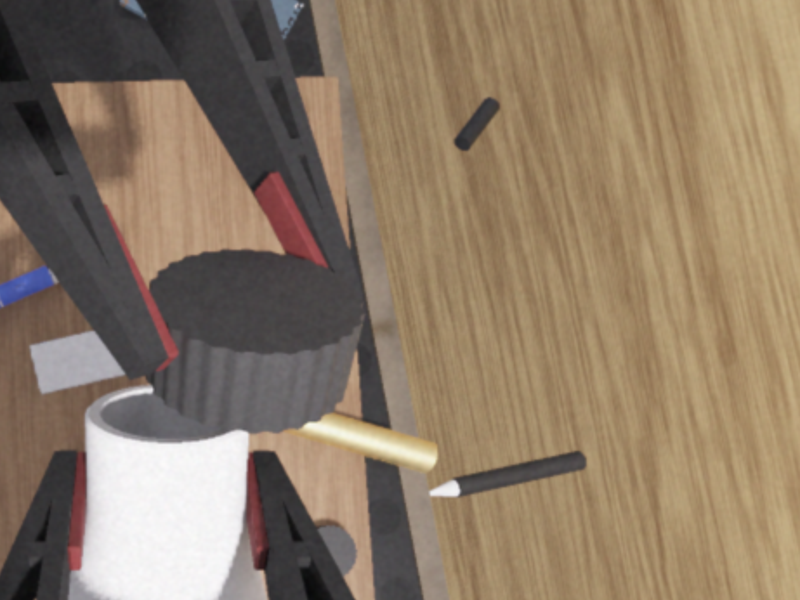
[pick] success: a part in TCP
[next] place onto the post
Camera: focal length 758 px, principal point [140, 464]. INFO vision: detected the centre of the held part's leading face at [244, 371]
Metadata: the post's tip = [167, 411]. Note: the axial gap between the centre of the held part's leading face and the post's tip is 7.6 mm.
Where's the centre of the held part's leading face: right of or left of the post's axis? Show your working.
Leading end at [244, 371], post at [167, 411]
Gap along the axis ≈ 7.6 mm
Pushed straight on, it lands at [241, 416]
Its miss has a component of 75.0 px right
Scale that way ≈ 6.16 px/mm
Offset = 75.0 / 6.16 = 12.2 mm
=> Right
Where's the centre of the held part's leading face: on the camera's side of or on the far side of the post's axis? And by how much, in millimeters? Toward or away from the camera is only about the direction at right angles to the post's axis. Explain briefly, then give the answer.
Leading end at [244, 371], post at [167, 411]
Gap along the axis ≈ 7.6 mm
Pushed straight on, it lands at [241, 416]
Its miss has a component of 2.5 px towards the camera
Scale that way ≈ 2.3 px/mm
Offset = 2.5 / 2.3 = 1.1 mm
=> Camera's side, 1.1 mm
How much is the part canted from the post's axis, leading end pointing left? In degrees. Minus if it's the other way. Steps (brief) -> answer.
Leading end at [244, 371]
10 mm back along its center line: [252, 315]
If it were straight, that would be at [248, 308]
The difference has a component of 3.2 px right
At about 6.72 px/mm, that's 3.2 / 6.72 = 0.5 mm
Its tail end leans asin(0.5 / 10) = 3° that way, so its leading end points left
=> 3
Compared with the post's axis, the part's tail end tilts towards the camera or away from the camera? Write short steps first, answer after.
If it were straight, the part would be seen about 71° from end-on
It's seen about 57° from end-on
Its tail end leans 71 - 57 = 14° towards the camera, so its leading end points away from the camera
=> Towards
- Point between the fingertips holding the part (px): [255, 335]
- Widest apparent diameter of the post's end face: 158 px
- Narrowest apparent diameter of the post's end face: 59 px
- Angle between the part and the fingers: 54°
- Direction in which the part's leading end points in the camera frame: [-0.02, 0.76, 0.65]
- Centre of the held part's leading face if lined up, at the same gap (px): [167, 367]
